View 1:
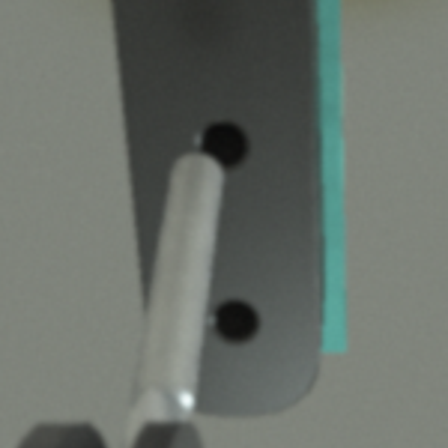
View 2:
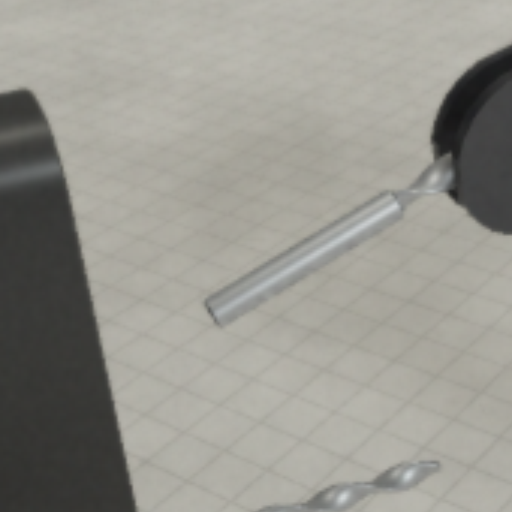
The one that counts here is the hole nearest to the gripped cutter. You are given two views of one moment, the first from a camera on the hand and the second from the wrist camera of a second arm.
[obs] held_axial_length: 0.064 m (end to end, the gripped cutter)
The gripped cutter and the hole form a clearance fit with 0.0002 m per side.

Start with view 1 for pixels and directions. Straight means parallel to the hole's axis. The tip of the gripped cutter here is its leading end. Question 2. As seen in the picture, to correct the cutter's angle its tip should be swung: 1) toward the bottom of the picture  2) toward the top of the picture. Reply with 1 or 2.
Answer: 1
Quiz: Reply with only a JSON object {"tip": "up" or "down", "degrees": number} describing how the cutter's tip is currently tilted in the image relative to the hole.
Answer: {"tip": "up", "degrees": 19.7}
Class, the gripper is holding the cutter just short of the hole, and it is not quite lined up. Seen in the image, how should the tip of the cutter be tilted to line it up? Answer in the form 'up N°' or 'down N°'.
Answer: down 19.7°
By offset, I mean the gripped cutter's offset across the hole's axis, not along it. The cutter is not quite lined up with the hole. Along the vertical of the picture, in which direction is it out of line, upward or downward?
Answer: Upward
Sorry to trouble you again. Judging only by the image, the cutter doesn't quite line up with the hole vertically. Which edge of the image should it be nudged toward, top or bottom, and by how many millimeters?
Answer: Bottom, 1.4 mm
